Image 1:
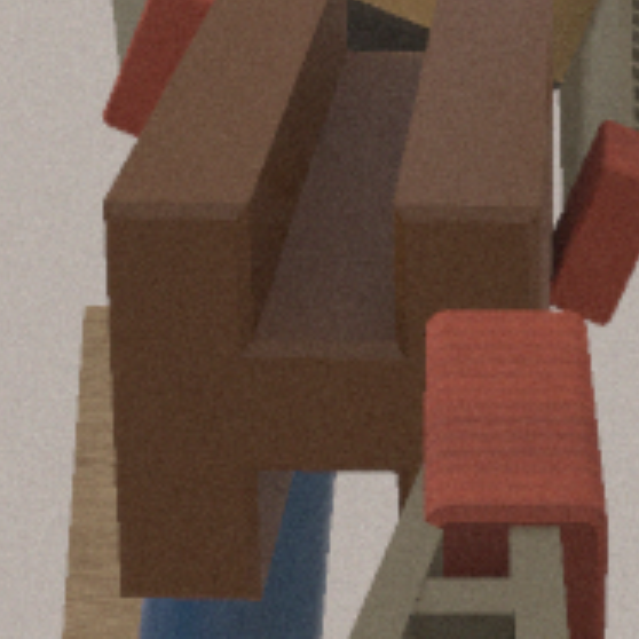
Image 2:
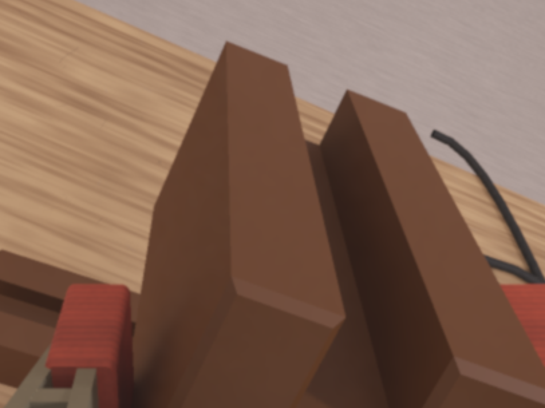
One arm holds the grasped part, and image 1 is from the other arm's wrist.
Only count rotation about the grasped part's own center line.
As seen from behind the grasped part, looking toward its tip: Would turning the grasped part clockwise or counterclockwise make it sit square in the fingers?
Counterclockwise

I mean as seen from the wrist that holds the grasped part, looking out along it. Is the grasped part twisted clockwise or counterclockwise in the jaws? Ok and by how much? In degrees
Clockwise, 23°
